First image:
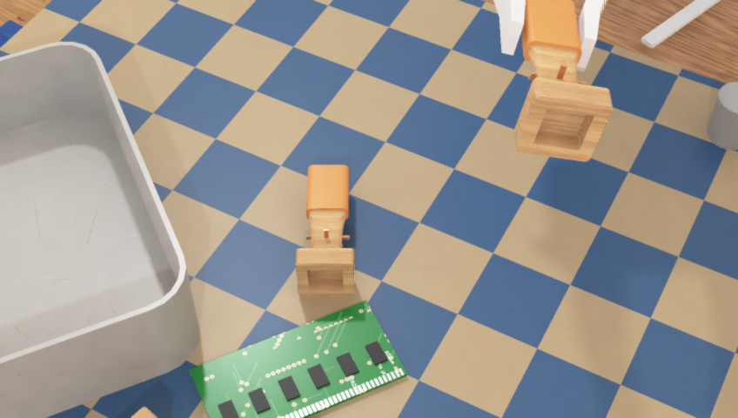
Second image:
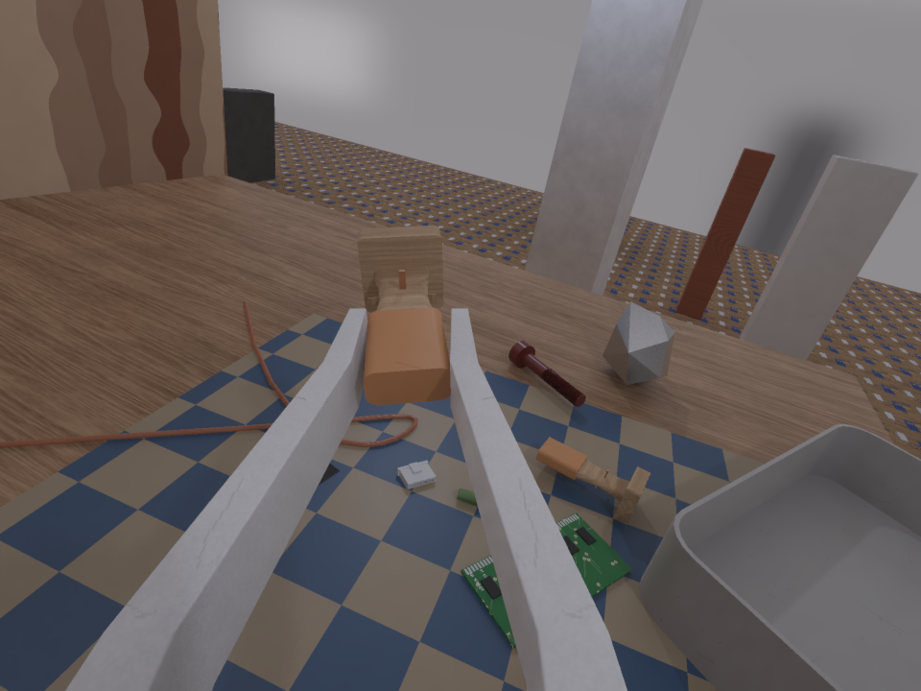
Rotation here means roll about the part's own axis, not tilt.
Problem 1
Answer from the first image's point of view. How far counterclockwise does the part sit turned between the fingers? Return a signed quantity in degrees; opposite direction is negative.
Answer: 0
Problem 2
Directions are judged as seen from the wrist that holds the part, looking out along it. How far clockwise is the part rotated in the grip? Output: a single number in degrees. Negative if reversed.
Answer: 0
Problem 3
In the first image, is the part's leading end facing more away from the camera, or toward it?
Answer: Toward
